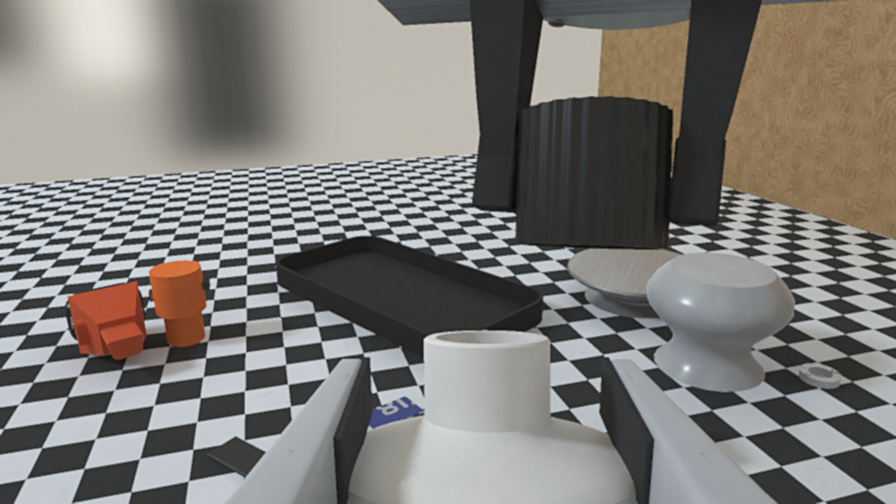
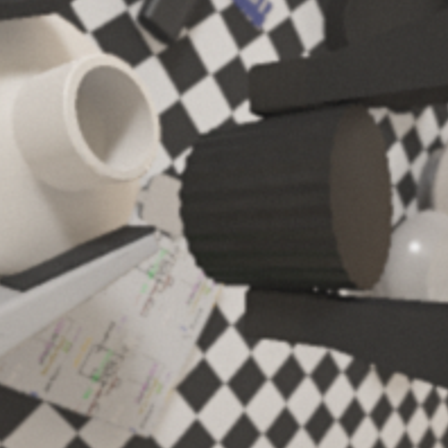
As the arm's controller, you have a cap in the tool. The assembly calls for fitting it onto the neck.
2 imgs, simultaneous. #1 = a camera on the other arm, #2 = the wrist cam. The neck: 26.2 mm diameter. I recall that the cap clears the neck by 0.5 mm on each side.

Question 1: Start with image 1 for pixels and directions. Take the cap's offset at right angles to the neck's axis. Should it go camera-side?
Yes.
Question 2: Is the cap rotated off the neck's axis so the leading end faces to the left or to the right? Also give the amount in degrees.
Left, 2°
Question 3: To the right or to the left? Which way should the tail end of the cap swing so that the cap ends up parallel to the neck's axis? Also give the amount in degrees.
Left, 2°
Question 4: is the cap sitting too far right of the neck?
yes
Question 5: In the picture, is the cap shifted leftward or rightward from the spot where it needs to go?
It's shifted rightward.
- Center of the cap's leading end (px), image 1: [589, 246]
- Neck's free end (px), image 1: [486, 337]
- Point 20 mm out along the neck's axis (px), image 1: [486, 241]
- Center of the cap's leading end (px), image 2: [228, 207]
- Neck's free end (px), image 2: [117, 118]
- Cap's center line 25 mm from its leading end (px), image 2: [349, 198]
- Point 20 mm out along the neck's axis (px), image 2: [194, 97]
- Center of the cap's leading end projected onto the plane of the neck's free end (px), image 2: [157, 215]
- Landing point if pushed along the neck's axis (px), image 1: [590, 335]
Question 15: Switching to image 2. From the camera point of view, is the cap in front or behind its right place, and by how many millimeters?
Behind, 5.6 mm
